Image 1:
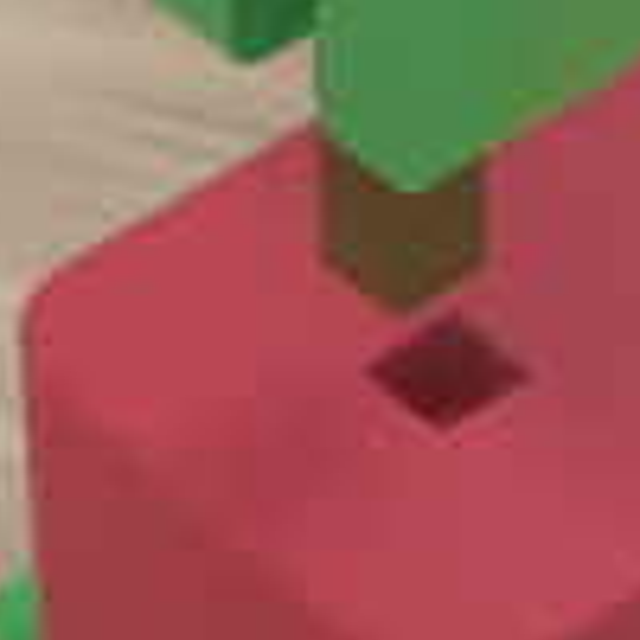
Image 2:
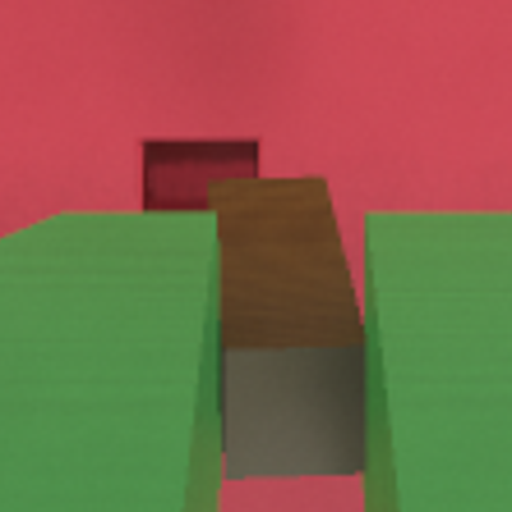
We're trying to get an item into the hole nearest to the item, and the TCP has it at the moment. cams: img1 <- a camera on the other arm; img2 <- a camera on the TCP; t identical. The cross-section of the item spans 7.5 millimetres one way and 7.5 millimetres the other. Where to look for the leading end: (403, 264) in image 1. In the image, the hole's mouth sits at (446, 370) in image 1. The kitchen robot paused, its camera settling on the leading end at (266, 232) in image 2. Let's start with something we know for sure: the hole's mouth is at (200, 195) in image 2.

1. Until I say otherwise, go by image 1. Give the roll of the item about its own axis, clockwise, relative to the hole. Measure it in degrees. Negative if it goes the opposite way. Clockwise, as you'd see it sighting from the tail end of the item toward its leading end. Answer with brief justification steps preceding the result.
Across its leading end, its midline runs from (359, 291) to (448, 238)
Matched to the hole, that would run from (359, 291) to (448, 238)
So it's rolled about 0°
Answer: 0
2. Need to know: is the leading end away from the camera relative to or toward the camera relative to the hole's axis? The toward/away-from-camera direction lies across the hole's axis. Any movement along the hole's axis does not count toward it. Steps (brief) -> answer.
Image 1: leading end at (403, 264), hole at (446, 370)
Image 2: leading end at (266, 232), hole at (200, 195)
Let g be the gap along the axis, d the offset away from image 1's camera, and s the offset to the right in image 1
s ≈ -2.9 mm
In image 1 it looks 6.9 mm out along the axis: 0.71 g + 0.71 d = 6.9
In image 2 it looks 4.2 mm across the axis (right is positive): 0.77 d - 0.64 s = 4.2
Solving: g = 6.7 mm, d = 3.0 mm
Answer: Away
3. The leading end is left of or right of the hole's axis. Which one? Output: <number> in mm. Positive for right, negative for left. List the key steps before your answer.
Leading end at (403, 264), hole at (446, 370)
Gap along the axis ≈ 6.7 mm
Pushed straight in, it lands at (401, 337)
Its miss has a component of 45.4 px left
Scale that way ≈ 15.63 px/mm
Offset = 45.4 / 15.63 = 2.9 mm
Answer: -2.9
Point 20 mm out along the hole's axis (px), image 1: (454, 143)
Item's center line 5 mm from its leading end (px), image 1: (402, 206)
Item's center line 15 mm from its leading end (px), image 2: (283, 337)
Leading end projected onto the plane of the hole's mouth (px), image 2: (264, 193)
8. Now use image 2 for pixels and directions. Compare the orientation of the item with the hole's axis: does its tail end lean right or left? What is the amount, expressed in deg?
3 degrees right
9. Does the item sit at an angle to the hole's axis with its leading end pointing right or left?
Left
